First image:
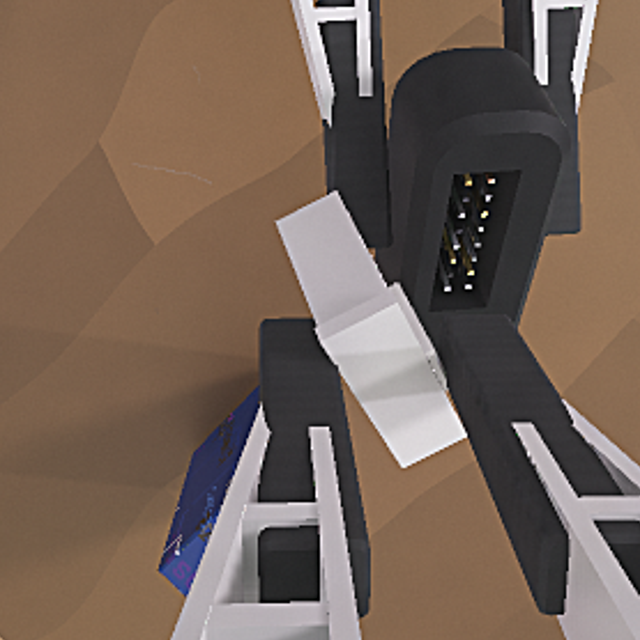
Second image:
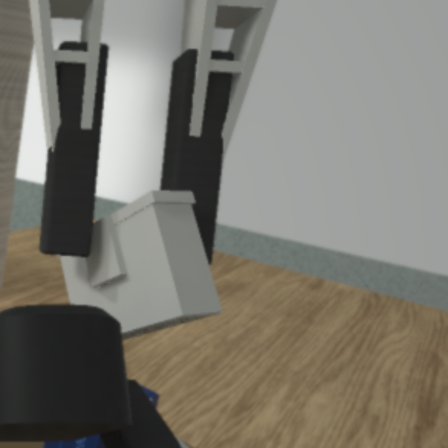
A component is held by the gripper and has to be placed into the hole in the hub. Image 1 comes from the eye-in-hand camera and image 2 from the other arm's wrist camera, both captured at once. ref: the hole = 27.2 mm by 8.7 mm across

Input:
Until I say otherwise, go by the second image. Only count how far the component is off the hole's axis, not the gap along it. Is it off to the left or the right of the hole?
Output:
right

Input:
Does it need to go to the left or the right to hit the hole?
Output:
left

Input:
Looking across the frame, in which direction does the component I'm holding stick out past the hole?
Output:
To the right.

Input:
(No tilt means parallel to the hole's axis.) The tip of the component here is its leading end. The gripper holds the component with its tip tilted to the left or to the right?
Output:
The tip is tilted to the right.

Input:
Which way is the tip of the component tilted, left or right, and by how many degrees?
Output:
Right, 7 degrees

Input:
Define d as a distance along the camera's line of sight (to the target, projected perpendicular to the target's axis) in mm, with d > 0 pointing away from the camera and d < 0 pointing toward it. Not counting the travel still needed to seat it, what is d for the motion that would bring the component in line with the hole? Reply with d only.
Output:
-6

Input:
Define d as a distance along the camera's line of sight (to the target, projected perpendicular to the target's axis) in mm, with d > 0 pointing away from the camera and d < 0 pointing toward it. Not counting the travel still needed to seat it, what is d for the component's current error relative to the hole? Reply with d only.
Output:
6

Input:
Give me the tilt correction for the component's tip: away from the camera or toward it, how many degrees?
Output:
Toward the camera, 7°
